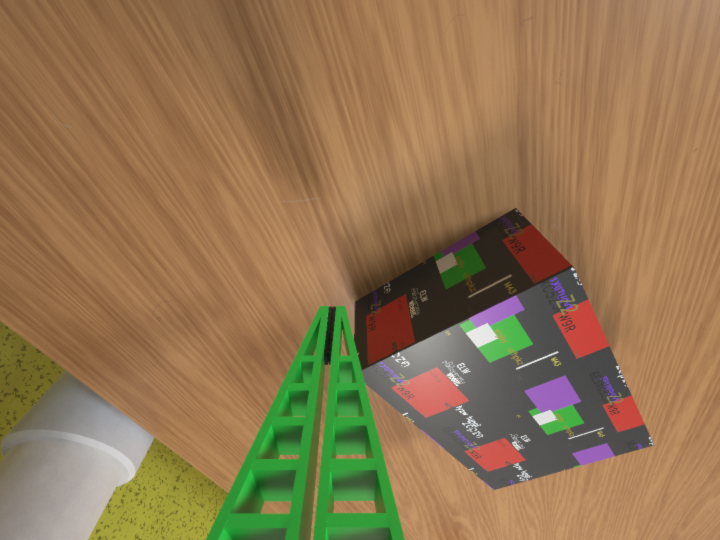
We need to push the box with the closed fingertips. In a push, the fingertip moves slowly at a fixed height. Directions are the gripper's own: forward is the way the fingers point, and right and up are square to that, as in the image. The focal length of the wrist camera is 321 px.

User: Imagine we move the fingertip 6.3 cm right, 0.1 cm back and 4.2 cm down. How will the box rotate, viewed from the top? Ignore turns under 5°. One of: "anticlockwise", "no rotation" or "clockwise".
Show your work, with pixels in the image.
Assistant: The push goes from (332, 311) to (471, 377).
In the image, it goes mostly right.
The center of mass is at (502, 372). Projected to the push's height, it's at (514, 399).
The push's line passes through the center of mass.
Pushing right, through the center of mass, slides it with almost no turn.
Answer: no rotation

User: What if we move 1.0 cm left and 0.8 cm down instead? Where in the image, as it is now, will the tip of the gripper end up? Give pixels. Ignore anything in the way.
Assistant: (308, 324)
